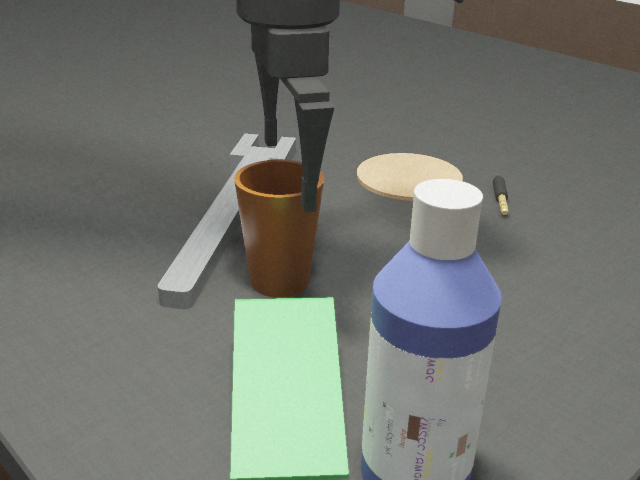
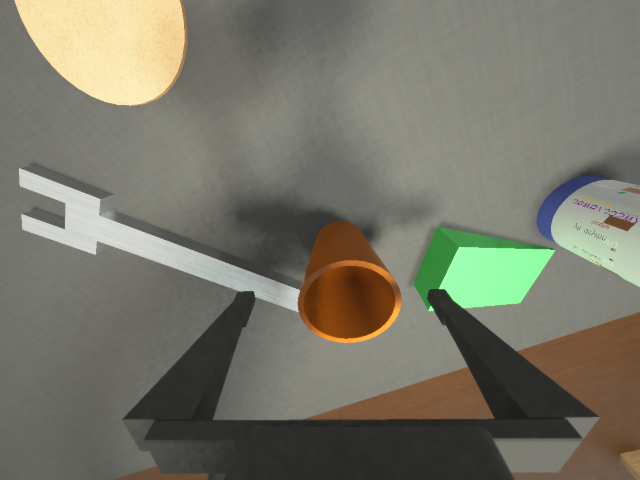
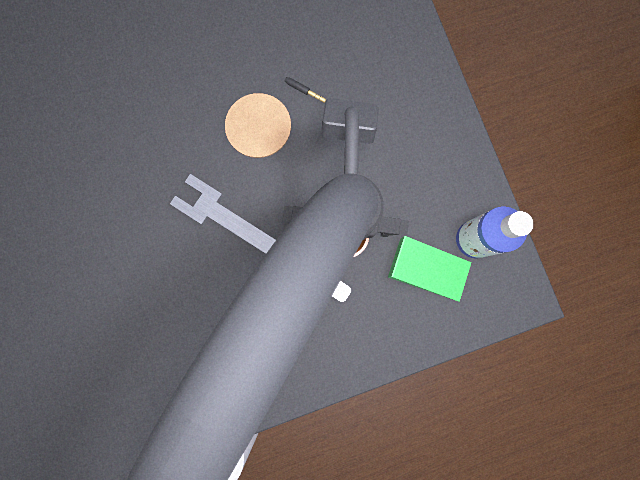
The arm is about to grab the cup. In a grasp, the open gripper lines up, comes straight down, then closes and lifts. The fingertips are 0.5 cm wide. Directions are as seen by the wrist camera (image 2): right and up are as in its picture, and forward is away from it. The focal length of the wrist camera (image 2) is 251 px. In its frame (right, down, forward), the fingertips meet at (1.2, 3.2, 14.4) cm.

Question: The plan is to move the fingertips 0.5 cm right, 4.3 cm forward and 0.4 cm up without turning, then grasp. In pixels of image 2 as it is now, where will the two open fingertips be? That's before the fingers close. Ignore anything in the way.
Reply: (275, 278) and (408, 277)

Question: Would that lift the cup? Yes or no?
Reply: Yes
